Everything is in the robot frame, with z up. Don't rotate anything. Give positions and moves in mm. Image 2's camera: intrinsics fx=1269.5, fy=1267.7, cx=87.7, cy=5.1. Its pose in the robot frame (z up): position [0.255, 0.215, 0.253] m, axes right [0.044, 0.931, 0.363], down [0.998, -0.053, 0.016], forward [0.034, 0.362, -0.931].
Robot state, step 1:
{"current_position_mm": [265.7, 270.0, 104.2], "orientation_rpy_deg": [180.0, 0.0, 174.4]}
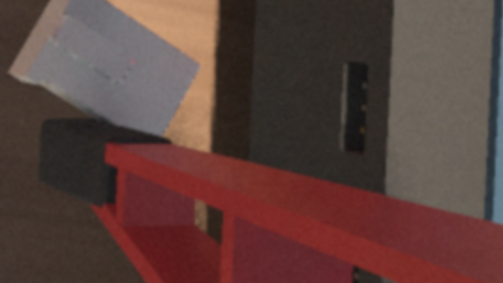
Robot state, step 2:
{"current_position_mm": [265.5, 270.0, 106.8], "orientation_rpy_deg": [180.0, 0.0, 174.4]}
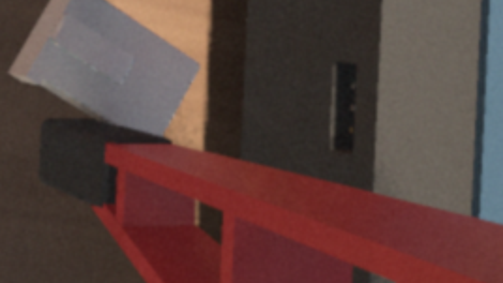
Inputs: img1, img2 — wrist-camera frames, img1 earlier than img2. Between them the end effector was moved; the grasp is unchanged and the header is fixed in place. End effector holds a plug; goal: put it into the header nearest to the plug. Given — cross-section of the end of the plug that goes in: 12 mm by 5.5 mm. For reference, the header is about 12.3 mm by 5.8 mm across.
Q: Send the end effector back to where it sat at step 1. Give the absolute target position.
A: [265.7, 270.0, 104.2]
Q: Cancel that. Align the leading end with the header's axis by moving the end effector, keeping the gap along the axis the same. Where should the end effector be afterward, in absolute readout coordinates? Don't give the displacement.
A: [266.0, 270.0, 99.7]
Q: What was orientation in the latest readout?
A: [180.0, 0.0, 174.4]
